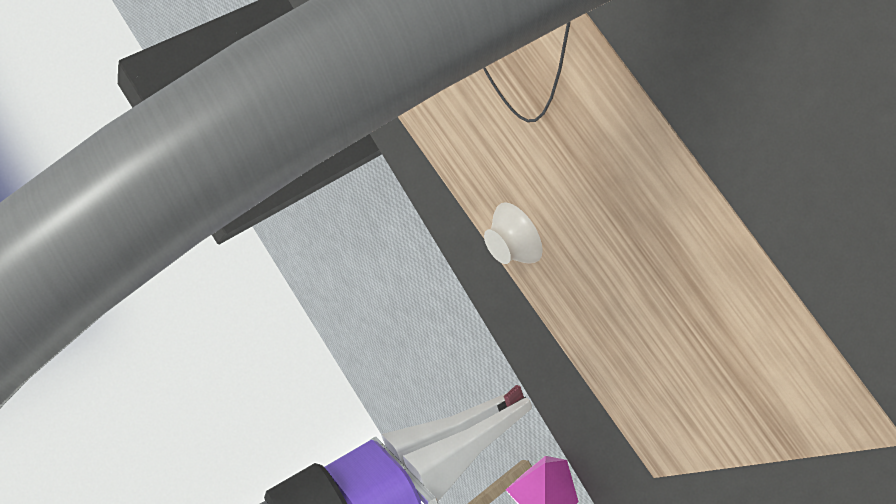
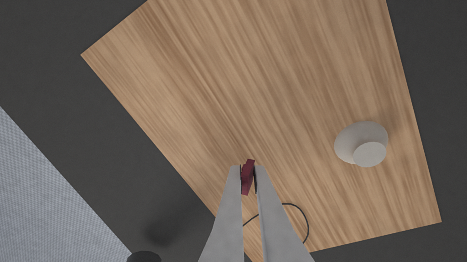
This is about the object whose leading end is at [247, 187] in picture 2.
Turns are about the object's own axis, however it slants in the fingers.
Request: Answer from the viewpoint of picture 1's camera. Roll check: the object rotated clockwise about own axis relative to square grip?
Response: No
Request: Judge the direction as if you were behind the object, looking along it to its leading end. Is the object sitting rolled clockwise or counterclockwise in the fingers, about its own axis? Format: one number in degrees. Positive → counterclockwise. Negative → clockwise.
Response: -18
